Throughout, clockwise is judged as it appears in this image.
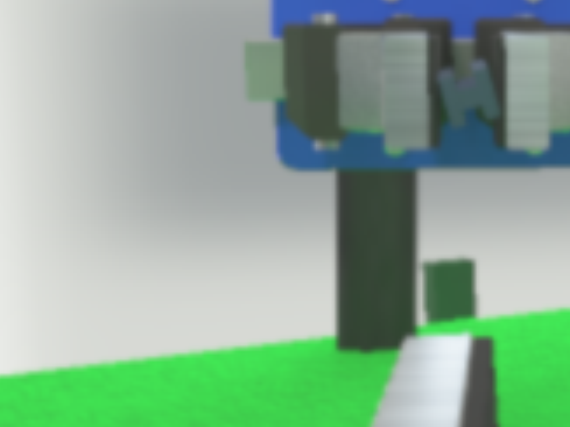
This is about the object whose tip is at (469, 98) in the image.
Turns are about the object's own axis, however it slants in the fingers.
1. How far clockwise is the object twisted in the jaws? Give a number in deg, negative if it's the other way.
-14
